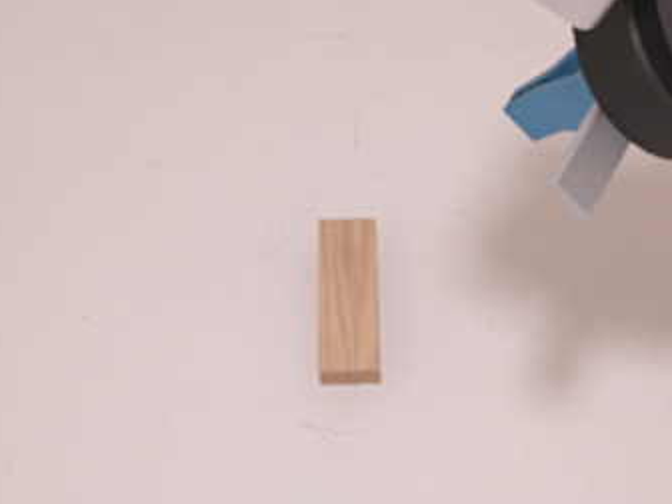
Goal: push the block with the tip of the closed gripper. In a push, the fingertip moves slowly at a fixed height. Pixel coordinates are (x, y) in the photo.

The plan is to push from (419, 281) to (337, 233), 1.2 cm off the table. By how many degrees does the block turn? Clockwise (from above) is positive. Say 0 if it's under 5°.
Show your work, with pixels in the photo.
In the photo, it goes mostly left.
The center of mass is at (348, 300).
The push's line passes above the center of mass.
Pushing left, above the center of mass, turns it counterclockwise.
Answer: -29
